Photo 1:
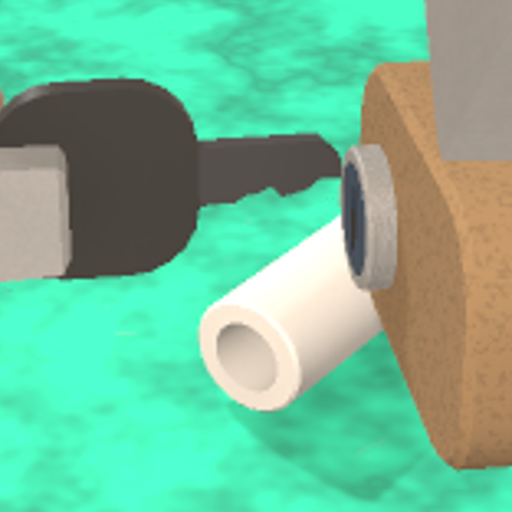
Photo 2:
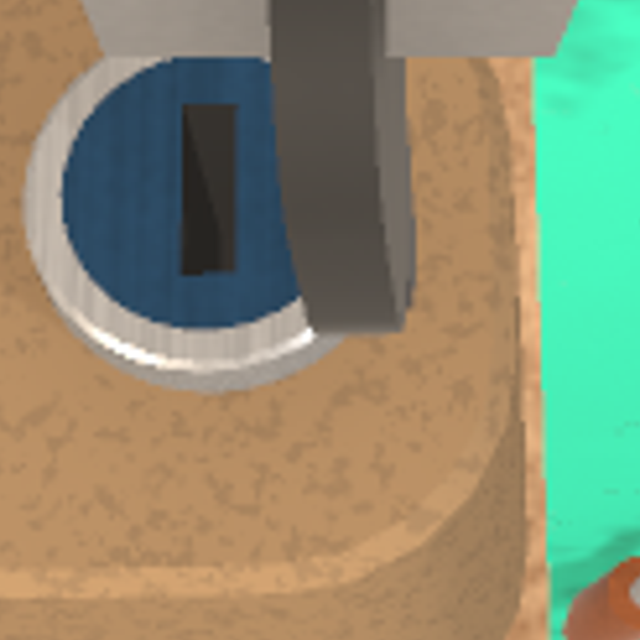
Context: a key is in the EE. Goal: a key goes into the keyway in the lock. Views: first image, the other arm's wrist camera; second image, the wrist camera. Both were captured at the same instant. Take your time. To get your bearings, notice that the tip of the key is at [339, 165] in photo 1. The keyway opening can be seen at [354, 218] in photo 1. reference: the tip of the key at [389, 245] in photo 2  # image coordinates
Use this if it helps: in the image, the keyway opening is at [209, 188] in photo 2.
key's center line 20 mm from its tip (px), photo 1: [191, 174]
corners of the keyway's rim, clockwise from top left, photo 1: [352, 182], [357, 192], [355, 254], [350, 243]
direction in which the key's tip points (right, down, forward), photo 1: [1.00, -0.06, 0.04]
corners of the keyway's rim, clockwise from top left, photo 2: [183, 104], [238, 103], [235, 274], [179, 275]
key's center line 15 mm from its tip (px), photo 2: [371, 127]
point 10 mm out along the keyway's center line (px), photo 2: [186, 109]
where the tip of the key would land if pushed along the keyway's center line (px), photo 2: [389, 246]
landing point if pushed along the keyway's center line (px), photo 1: [341, 164]
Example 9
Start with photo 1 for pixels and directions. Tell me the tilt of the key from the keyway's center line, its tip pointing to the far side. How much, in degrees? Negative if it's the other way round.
0
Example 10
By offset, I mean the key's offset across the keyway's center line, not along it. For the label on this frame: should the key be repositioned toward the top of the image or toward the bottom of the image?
Bottom
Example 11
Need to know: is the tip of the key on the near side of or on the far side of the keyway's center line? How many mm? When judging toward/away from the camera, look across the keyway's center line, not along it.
6.4 mm to the far side
